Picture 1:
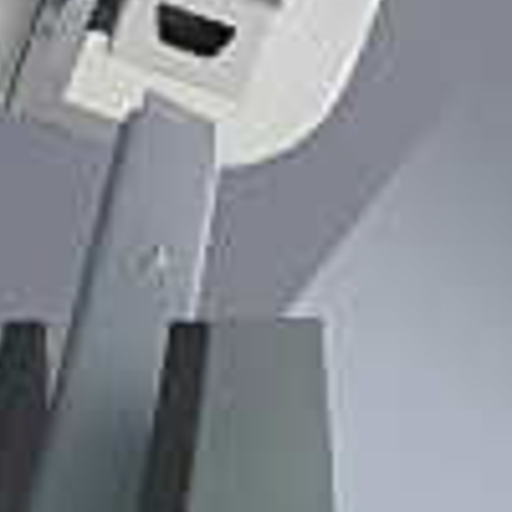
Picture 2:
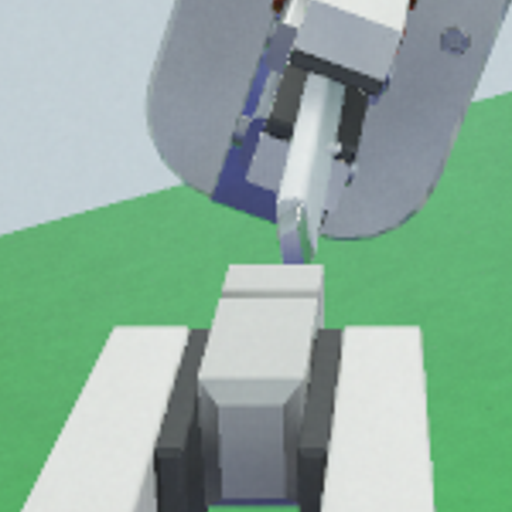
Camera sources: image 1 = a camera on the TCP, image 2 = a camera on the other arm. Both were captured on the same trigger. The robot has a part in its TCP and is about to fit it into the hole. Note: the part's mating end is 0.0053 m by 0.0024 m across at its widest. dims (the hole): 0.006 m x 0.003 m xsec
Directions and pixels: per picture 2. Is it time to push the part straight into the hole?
Not yet. Roll the part 8.4 degrees counterclockwise, as seen from its rear end. Then guide it straight in.
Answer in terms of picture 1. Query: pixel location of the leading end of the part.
(175, 115)
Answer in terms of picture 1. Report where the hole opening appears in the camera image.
(191, 32)
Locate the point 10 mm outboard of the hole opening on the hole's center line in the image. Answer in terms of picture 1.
(181, 81)
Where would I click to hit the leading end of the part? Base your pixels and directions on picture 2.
(291, 250)
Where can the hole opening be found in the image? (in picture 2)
(278, 322)
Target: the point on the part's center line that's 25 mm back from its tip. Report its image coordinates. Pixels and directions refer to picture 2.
(310, 162)
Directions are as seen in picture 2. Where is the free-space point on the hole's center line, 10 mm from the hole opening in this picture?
(288, 277)
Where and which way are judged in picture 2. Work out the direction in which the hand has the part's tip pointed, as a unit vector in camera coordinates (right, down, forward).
[0.00, 0.39, -0.92]
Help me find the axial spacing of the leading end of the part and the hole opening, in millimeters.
16.1
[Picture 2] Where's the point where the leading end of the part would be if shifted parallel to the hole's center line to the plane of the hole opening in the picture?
(276, 320)
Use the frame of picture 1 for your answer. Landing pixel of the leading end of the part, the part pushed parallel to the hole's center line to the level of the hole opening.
(192, 35)
